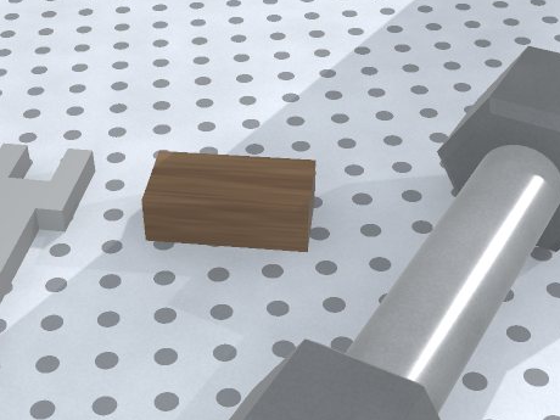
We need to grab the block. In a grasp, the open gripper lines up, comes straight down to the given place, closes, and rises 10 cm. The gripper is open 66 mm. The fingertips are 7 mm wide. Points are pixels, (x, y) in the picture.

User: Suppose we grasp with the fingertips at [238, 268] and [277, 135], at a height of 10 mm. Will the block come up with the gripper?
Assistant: Yes.
